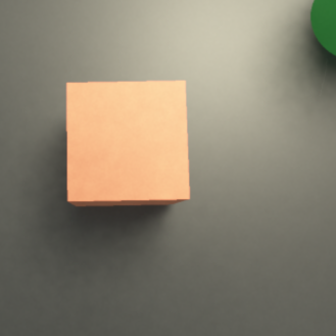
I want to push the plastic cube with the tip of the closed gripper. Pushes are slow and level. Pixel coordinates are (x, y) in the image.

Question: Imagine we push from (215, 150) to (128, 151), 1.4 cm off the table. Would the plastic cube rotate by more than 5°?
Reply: No

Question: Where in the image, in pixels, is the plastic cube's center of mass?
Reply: (125, 149)

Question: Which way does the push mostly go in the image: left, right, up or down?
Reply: left
